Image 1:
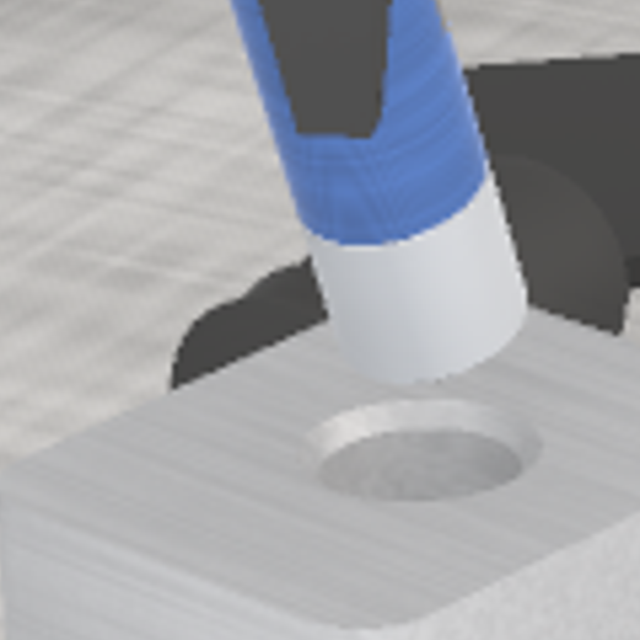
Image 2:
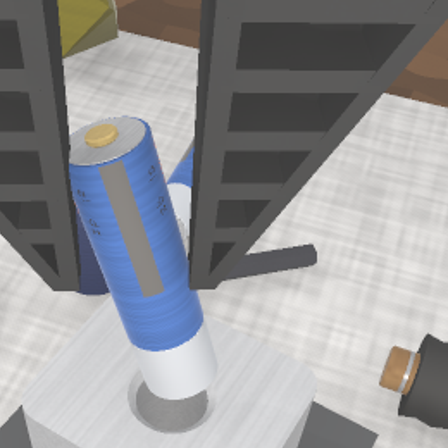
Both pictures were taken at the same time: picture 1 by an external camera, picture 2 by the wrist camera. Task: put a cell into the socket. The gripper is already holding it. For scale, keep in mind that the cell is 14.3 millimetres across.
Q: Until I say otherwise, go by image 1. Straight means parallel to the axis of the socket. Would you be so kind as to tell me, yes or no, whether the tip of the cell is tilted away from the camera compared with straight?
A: Yes

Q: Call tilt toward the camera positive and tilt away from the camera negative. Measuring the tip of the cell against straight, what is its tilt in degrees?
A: -13.5°

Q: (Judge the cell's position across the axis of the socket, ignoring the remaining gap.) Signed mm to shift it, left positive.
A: 1.4 mm

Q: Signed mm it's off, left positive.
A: -1.4 mm

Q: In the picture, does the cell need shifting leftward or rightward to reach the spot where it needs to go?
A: It needs shifting leftward.

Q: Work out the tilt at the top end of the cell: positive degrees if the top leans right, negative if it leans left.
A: -11.9°

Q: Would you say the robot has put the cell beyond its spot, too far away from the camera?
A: Yes

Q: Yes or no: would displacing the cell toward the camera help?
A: Yes

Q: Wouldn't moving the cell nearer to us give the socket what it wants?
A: Yes
